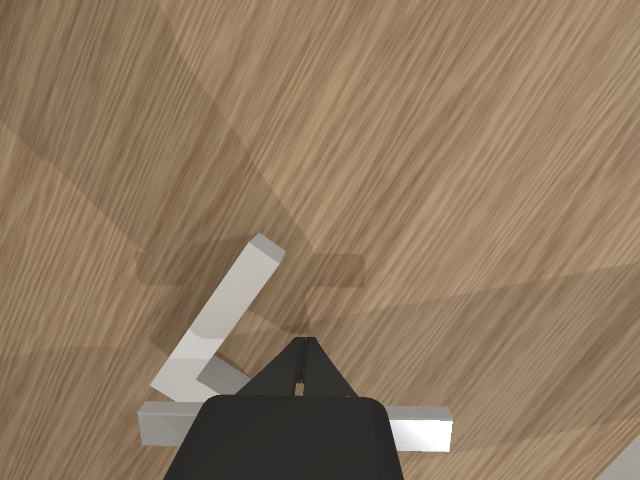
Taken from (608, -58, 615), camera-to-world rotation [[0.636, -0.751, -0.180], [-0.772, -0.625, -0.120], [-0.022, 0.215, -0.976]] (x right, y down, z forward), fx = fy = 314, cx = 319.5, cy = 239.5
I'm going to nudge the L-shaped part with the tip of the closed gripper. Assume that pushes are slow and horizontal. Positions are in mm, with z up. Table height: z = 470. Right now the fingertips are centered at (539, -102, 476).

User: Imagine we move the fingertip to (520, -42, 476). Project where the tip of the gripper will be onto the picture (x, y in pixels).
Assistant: (183, 295)

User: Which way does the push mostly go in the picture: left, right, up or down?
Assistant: left

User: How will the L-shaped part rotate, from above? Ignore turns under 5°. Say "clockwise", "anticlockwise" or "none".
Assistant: anticlockwise

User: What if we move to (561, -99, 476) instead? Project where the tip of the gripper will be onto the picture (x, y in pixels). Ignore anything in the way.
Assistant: (329, 305)

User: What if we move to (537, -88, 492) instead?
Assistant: (276, 344)
